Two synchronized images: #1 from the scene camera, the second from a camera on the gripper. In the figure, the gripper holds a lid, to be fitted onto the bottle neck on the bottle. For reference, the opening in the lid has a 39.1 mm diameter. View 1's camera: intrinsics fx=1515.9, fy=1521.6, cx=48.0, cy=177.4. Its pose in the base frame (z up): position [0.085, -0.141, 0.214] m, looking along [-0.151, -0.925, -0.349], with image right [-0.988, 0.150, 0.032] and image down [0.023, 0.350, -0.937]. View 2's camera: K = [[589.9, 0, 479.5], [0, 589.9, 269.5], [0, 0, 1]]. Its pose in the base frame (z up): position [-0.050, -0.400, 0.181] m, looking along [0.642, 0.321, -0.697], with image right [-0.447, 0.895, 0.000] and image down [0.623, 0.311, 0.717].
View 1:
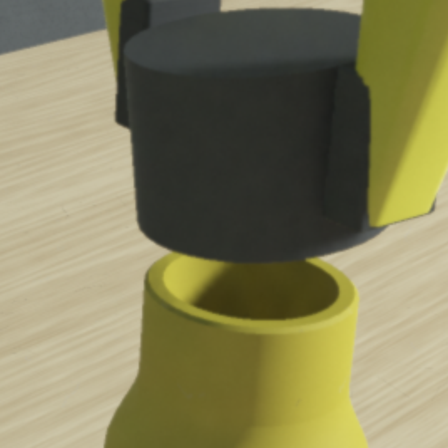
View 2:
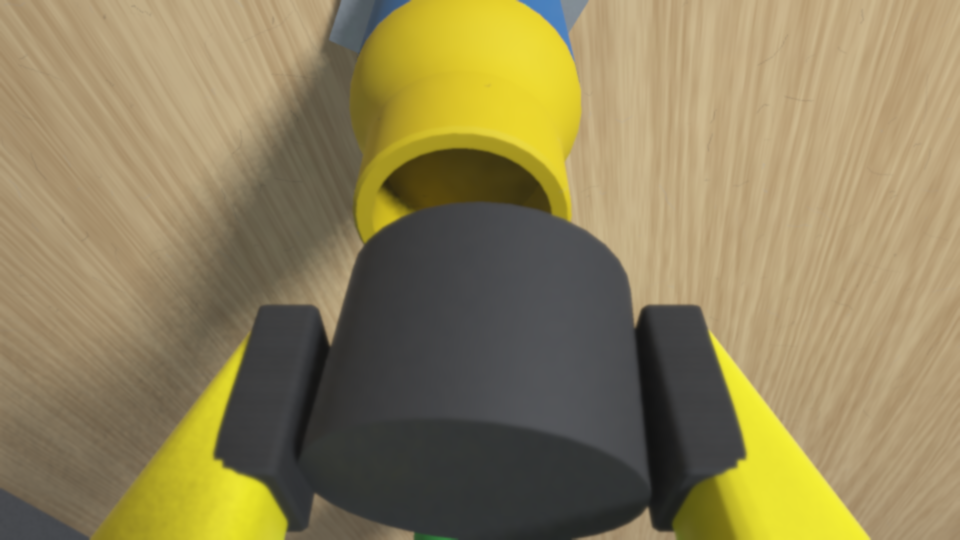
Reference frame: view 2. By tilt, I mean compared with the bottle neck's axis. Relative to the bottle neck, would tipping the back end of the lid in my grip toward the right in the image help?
Yes
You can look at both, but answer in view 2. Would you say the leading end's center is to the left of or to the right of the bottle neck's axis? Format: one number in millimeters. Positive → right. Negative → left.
4.5
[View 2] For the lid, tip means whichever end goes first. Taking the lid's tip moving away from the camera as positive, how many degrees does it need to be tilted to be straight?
5°
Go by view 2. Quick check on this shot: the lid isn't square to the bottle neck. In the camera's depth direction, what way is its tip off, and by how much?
Toward the camera, 5°
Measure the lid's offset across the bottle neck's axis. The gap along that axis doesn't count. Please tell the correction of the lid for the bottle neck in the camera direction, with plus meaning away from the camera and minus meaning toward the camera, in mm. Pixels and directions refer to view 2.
-2.6 mm
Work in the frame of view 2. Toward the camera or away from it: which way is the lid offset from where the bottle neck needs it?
Away
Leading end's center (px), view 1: [264, 213]
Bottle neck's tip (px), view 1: [251, 282]
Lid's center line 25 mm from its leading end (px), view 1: [258, 69]
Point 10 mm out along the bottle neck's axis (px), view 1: [255, 228]
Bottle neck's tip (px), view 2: [462, 223]
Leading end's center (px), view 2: [489, 299]
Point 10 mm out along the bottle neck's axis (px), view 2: [461, 265]
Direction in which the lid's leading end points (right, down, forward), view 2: [0.08, -0.77, 0.63]
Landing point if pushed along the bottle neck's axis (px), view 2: [488, 235]
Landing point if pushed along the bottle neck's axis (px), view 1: [257, 295]
